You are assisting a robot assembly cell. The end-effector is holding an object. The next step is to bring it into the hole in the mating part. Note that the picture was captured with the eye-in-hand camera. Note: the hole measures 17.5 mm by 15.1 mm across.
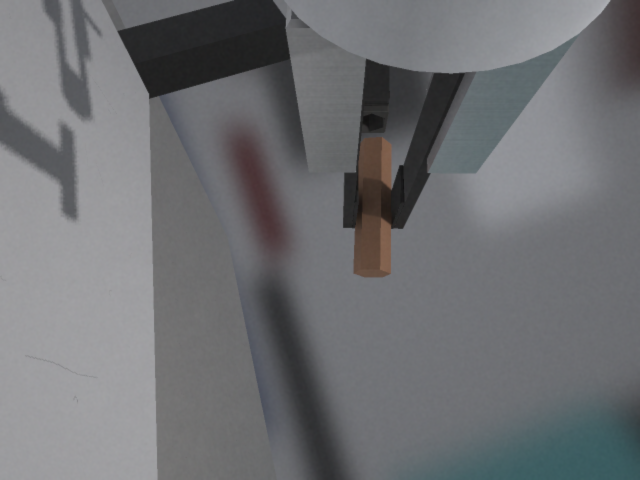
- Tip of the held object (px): (374, 145)
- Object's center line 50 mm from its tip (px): (372, 240)
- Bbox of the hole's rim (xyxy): [356, 114, 384, 131]
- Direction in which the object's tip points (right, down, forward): [0.06, -0.94, 0.32]
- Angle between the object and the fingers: 88 degrees
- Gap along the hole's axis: 0.024 m
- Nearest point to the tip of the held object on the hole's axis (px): (370, 161)
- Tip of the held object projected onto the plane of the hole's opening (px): (373, 105)

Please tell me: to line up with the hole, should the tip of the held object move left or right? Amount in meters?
Left, 0.002 m

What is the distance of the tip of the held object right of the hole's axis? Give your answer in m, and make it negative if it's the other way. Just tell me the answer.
0.002

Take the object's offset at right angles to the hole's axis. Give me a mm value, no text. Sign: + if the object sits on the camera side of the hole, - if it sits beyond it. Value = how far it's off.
16

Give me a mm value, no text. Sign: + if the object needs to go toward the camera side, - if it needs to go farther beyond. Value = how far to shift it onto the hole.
-16

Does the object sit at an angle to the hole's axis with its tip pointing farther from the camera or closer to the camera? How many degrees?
Farther, 1 degree

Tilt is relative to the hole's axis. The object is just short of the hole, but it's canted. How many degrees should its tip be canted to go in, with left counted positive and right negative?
+2°

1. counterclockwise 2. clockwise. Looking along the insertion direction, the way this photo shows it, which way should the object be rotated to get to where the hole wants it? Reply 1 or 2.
1

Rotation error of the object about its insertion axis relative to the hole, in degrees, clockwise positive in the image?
+20
